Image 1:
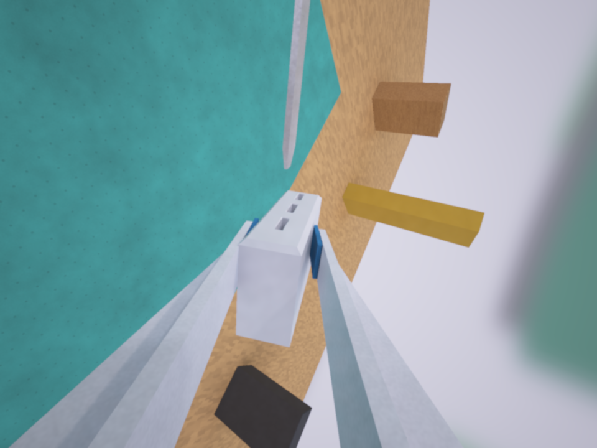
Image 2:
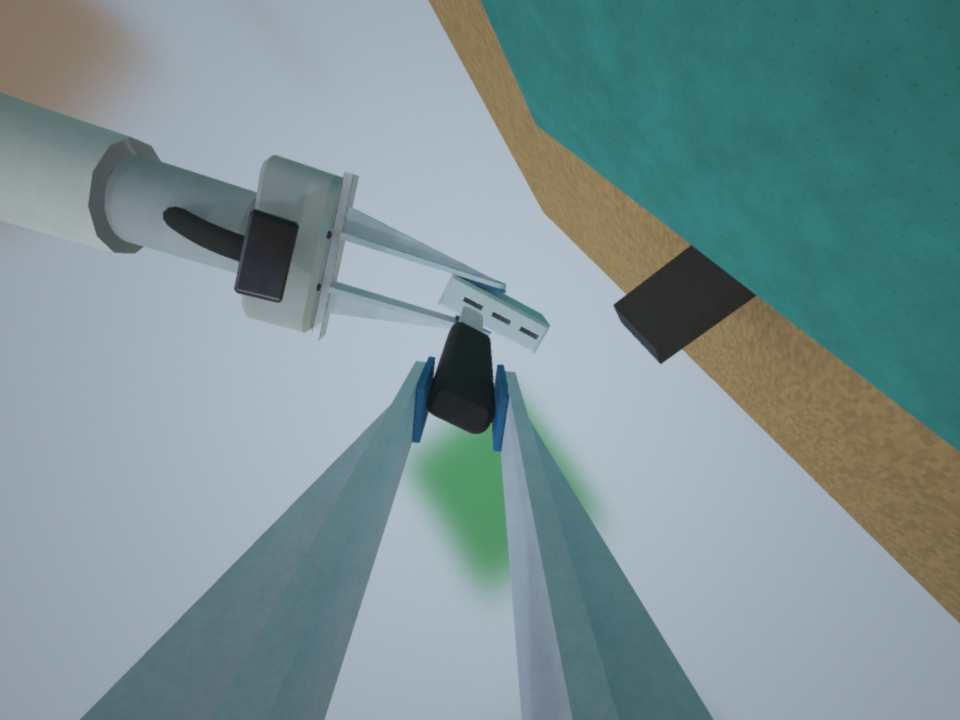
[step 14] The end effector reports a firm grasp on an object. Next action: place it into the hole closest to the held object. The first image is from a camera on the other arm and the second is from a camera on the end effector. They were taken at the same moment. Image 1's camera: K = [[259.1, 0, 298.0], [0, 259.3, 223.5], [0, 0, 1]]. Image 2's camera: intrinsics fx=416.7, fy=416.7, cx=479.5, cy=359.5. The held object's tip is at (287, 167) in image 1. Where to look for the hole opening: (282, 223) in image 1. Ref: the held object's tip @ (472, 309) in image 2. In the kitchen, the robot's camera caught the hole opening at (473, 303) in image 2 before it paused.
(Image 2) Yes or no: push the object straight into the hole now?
Yes. It's lined up and straight, so guide it straight in.
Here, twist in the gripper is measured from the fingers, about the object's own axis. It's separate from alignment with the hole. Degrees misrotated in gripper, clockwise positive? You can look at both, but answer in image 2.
+21°
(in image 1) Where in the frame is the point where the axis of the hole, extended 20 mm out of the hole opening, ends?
(286, 176)
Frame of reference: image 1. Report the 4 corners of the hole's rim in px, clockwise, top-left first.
(282, 217), (289, 218), (282, 230), (274, 228)
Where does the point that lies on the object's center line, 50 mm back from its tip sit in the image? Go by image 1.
(302, 11)
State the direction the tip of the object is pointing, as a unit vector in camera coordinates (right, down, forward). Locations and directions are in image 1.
[-0.11, 0.92, 0.38]
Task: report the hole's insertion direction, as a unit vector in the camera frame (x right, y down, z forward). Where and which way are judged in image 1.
[-0.11, 0.92, 0.38]
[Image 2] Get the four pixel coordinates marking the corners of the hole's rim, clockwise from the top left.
(465, 296), (483, 306), (481, 310), (462, 300)
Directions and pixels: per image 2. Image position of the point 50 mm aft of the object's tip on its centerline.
(470, 327)
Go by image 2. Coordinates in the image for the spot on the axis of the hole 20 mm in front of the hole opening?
(472, 308)
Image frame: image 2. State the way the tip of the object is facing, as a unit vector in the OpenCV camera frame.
[0.01, -0.30, 0.96]
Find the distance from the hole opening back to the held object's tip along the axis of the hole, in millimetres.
23.6 mm
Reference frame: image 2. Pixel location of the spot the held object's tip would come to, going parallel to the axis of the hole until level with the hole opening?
(473, 303)
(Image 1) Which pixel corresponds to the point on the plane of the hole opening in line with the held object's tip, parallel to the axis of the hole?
(282, 222)
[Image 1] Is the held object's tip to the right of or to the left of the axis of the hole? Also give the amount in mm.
left, 0.1 mm
